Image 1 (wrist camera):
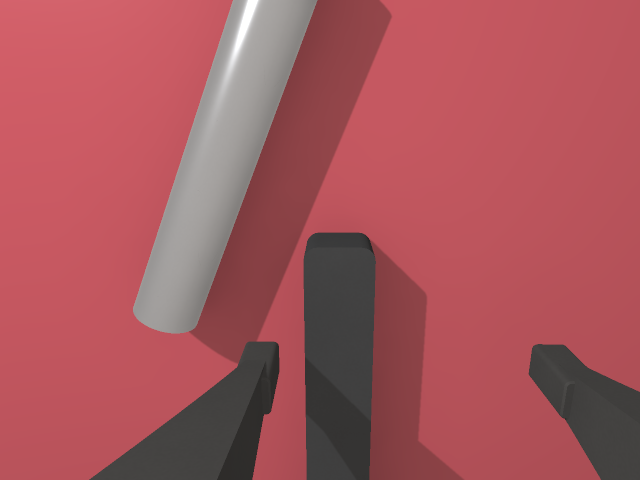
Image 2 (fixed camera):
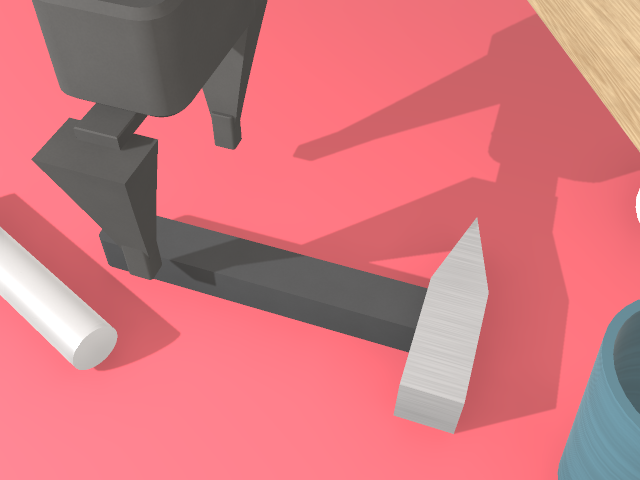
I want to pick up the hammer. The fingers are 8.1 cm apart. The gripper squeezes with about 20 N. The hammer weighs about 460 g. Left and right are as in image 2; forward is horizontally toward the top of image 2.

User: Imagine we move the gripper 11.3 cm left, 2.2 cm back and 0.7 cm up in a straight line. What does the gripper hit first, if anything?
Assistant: Nothing
